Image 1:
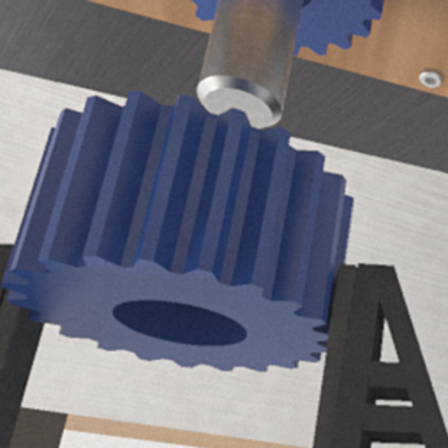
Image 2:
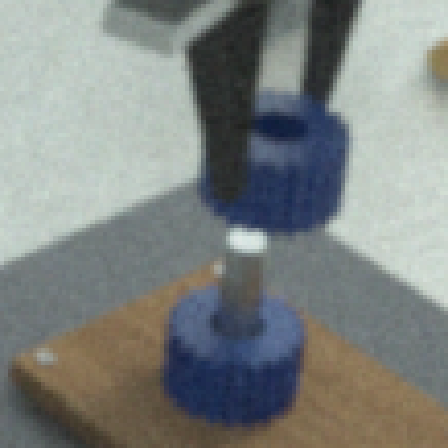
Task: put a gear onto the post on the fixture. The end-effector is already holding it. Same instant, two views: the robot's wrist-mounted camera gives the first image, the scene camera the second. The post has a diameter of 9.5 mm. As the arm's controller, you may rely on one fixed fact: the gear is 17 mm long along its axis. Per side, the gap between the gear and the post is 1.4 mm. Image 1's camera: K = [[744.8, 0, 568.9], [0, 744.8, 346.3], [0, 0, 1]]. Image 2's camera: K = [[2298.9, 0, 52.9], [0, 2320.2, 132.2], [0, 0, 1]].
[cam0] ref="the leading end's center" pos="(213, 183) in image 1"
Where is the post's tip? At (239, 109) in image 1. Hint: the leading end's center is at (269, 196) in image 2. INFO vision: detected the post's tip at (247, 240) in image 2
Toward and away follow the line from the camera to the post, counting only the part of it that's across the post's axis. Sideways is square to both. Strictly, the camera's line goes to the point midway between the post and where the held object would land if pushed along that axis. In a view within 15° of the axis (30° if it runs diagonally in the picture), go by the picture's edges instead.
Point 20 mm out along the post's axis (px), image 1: (207, 259)
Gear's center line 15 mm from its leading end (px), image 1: (185, 310)
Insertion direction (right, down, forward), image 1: [0.02, -0.94, 0.35]
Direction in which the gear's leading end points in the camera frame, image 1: [0.02, -0.94, 0.35]
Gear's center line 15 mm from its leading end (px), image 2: (277, 133)
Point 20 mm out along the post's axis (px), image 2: (257, 158)
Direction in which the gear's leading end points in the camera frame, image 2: [-0.06, 0.85, 0.53]
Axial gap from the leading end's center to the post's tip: 13 mm
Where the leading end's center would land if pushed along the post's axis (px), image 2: (263, 249)
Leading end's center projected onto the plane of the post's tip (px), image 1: (234, 86)

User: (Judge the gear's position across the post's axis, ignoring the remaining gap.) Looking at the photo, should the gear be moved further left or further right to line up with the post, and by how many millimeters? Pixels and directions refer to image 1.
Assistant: Further right, 1 mm

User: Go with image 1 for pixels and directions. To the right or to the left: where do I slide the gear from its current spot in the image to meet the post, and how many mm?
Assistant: To the right, 1 mm

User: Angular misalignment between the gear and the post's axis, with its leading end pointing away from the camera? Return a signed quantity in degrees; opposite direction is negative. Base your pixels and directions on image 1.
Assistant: 0

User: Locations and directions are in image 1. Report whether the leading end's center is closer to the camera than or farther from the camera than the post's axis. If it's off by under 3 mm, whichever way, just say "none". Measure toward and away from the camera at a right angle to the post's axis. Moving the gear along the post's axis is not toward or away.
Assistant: Closer

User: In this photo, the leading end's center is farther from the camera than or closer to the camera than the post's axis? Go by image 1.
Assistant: Closer

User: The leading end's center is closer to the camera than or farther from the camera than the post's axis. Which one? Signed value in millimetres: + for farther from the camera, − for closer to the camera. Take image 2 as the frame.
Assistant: -2

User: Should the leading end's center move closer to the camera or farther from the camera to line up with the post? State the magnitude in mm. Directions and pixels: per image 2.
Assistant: Farther, 2 mm
